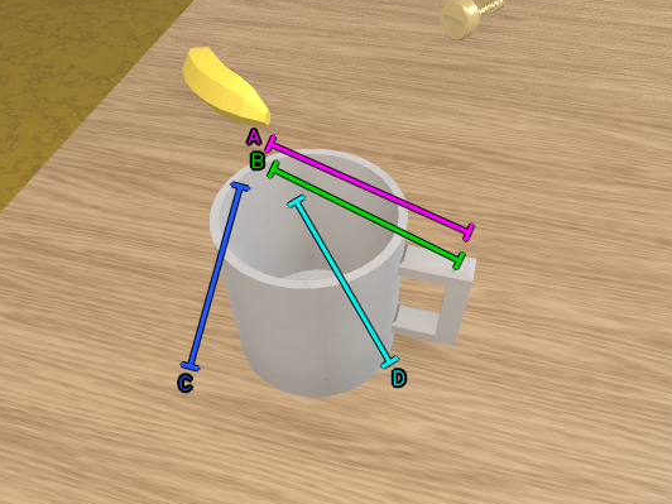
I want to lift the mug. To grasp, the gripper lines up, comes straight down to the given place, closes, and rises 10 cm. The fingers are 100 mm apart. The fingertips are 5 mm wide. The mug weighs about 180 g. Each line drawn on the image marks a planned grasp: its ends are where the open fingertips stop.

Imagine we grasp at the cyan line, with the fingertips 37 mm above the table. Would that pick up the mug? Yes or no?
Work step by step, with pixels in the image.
Open fingertips: [296, 201] and [389, 362]
Way in: clear.
The fingers overlap it by 41 mm from their tips.
Width at the pads: 71 mm
Once gripped, the pads press on it about 20° from head-on.
Weight: about 180 g
Center of mass: [327, 288], 7 mm horizontally from the middle of where it's gripped
The pads can hold that.
Answer: Yes
